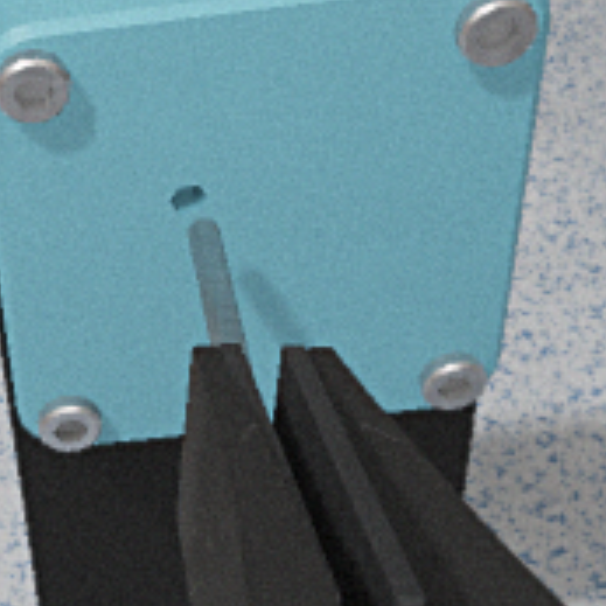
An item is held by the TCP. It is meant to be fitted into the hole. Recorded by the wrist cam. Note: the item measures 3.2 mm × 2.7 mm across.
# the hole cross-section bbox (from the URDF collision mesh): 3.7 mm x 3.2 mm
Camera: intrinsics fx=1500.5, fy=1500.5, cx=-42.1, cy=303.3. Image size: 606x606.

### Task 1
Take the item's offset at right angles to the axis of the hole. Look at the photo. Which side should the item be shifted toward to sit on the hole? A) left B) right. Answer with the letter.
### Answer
A
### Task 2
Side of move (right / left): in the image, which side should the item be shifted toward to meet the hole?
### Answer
Left
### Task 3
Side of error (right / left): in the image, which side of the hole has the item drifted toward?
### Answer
Right
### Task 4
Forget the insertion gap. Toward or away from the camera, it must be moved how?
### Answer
Toward the camera
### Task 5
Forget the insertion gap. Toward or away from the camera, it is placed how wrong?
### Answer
Too far away from the camera
